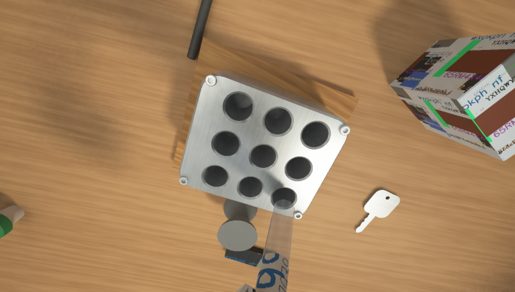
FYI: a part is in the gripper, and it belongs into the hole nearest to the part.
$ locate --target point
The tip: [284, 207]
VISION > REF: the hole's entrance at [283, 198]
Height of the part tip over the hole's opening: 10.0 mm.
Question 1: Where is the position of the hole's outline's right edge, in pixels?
[295, 196]
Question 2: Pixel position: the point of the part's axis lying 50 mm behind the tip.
[272, 279]
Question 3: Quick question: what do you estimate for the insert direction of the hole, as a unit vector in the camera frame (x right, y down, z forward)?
[0.00, -0.39, 0.92]
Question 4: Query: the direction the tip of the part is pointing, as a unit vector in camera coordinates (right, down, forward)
[0.22, -0.40, 0.89]
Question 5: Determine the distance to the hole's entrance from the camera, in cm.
15.5 cm
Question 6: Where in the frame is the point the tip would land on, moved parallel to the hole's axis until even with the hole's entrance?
[282, 197]
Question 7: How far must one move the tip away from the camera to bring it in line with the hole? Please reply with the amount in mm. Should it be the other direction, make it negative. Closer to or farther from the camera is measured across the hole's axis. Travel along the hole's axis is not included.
0.9
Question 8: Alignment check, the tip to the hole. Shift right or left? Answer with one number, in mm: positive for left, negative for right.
-0.7
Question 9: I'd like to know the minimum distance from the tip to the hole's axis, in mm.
1.1 mm
